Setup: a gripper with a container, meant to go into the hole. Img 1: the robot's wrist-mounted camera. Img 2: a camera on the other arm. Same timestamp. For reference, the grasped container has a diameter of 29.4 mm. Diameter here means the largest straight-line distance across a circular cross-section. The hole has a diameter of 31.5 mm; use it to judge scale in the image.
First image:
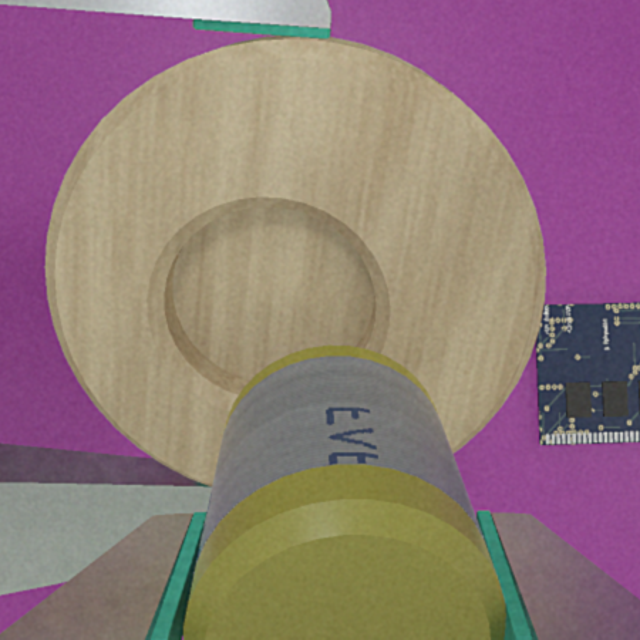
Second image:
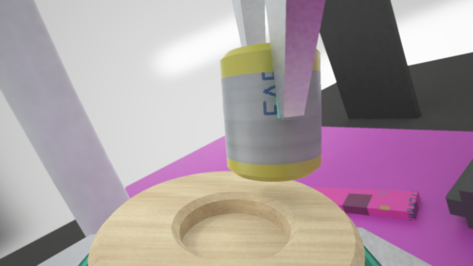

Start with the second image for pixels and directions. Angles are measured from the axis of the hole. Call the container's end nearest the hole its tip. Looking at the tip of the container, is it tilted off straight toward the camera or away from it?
Toward

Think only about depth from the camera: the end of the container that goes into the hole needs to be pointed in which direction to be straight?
Away from the camera

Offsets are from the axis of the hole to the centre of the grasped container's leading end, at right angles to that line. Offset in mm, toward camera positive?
-12 mm

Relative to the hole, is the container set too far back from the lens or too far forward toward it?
Too far back from the lens, 12 mm.

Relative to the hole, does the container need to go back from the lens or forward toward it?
Forward toward the lens, 12 mm.

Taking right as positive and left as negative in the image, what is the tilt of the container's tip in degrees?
4°

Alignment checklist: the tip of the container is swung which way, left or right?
right

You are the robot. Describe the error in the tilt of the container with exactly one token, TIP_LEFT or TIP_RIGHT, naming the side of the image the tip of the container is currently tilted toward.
TIP_RIGHT

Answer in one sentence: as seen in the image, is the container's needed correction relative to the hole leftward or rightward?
Its needed correction is leftward.
